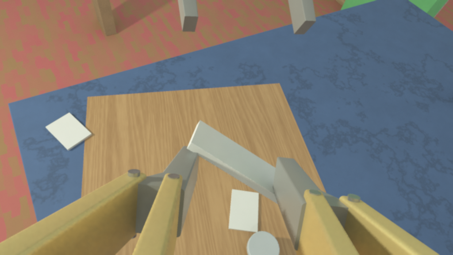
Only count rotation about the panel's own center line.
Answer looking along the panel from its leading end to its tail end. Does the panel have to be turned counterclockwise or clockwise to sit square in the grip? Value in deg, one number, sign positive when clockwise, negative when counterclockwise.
26.9
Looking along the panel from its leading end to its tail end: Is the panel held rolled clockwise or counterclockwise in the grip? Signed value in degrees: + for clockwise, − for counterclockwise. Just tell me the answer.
-26.9
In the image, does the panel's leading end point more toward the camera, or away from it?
away
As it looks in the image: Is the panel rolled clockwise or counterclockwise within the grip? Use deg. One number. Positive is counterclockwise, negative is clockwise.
-26.9
